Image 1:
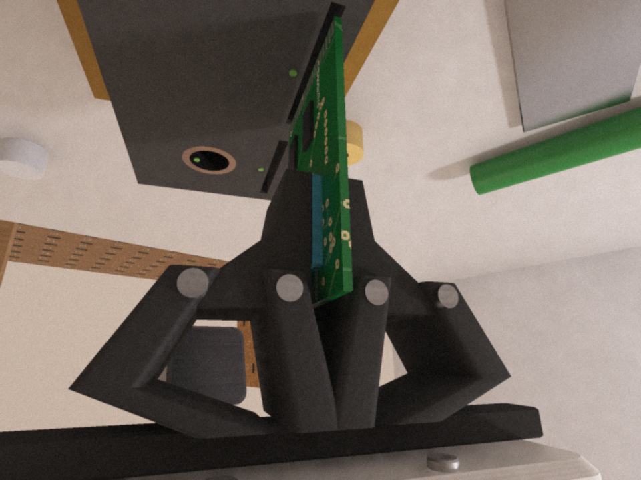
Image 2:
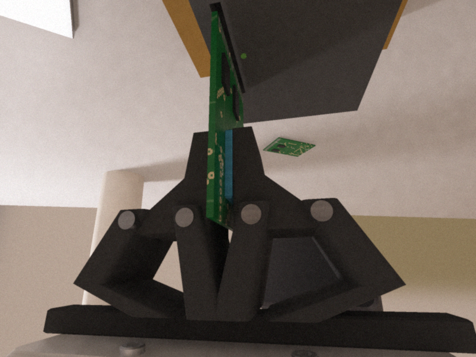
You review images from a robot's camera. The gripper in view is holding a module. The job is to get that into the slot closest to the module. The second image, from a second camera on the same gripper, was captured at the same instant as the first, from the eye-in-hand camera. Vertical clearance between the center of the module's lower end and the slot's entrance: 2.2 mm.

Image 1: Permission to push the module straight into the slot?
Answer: Yes. It's lined up and straight, so slide it straight in.
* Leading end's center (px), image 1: (310, 83)
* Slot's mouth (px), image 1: (309, 76)
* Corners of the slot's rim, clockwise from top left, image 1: (331, 1), (345, 6), (295, 125), (285, 123)
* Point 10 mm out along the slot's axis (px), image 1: (310, 108)
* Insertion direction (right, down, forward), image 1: [-0.01, -0.95, 0.32]
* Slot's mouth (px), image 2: (231, 57)
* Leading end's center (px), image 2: (230, 62)
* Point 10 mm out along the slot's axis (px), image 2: (231, 81)
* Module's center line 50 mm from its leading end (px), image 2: (230, 204)
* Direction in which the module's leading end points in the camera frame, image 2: [-0.01, -0.95, 0.32]
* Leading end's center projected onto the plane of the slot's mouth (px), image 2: (230, 57)
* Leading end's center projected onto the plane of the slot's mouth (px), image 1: (310, 77)
